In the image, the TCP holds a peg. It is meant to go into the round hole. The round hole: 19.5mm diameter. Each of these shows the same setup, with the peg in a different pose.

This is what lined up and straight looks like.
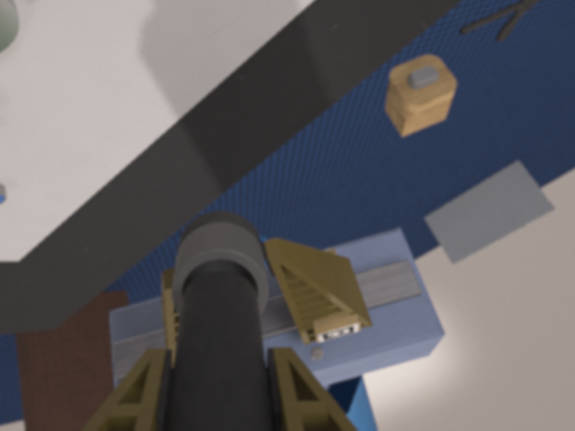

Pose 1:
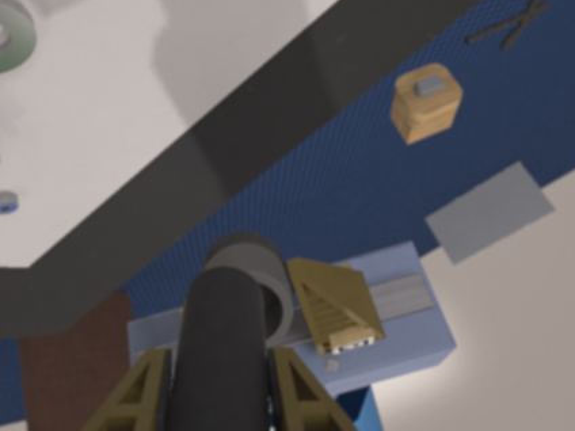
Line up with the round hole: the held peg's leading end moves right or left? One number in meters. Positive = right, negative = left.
0.005
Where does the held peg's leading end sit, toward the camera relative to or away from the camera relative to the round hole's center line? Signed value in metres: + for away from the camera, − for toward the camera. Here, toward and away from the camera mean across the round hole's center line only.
-0.010
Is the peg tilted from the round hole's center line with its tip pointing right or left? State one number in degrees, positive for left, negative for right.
-2
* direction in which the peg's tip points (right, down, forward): [0.01, -0.29, 0.96]

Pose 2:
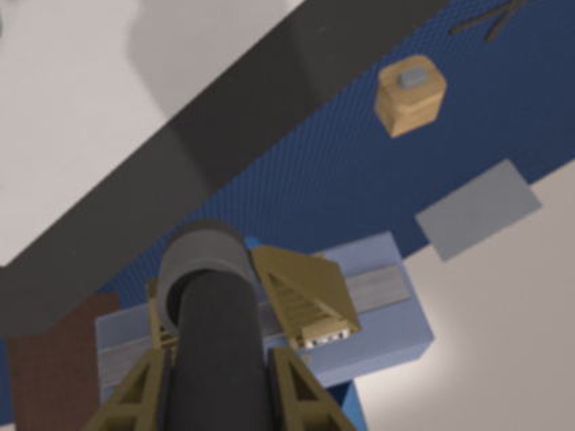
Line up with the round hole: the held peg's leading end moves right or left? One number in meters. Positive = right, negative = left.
-0.004
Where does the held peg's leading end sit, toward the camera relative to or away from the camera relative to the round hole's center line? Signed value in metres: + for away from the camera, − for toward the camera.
-0.001
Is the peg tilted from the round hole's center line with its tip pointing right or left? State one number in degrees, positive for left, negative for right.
-1
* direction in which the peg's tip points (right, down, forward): [-0.03, -0.23, 0.97]
